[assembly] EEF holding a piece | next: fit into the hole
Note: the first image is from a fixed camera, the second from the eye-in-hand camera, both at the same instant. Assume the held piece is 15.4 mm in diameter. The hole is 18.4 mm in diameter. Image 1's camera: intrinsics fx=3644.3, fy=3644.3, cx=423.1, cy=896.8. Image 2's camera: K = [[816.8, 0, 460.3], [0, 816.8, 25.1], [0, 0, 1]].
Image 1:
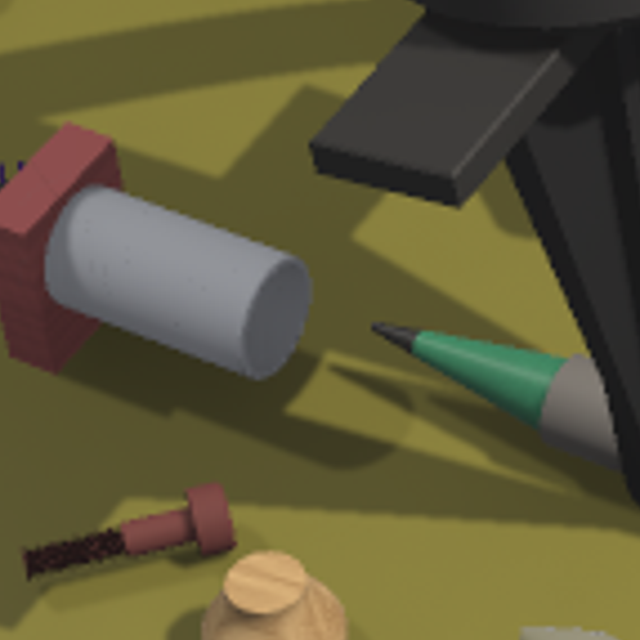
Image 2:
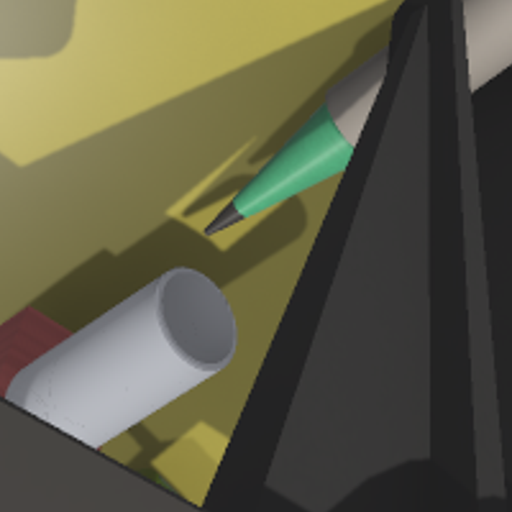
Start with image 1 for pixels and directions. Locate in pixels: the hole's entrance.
x=277, y=319
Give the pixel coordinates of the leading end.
x=373, y=326
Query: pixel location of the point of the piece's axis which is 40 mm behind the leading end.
x=586, y=408
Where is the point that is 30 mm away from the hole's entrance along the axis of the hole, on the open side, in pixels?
x=434, y=378
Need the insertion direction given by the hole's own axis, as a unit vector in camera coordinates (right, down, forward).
[-0.85, -0.37, 0.37]
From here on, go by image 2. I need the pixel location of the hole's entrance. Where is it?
x=199, y=316
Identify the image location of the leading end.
x=206, y=232
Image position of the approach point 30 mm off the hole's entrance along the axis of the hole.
x=322, y=236
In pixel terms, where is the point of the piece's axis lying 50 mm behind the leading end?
x=417, y=77
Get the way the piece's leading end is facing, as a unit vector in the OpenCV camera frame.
[-0.79, 0.59, 0.17]
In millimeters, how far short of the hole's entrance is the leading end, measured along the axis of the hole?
11 mm
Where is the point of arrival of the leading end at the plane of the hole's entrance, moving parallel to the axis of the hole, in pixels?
x=162, y=262
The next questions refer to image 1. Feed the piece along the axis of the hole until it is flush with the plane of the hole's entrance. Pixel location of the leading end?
x=316, y=305
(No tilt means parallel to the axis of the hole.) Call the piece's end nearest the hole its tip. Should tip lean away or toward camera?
away
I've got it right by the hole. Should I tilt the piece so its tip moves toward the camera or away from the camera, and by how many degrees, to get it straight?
Tip away from the camera, 2°
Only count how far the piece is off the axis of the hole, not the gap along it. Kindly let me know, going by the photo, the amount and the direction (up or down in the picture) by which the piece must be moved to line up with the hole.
Down, 4 mm
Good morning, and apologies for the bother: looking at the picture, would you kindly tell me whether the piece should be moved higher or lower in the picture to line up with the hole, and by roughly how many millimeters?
Lower, by 4 mm
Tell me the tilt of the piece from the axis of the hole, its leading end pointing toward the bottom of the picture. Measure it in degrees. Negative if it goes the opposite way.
0
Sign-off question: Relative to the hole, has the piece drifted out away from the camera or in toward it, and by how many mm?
Out away from the camera, 12 mm
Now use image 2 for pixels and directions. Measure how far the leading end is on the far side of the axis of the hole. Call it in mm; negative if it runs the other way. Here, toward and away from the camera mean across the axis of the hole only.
-1
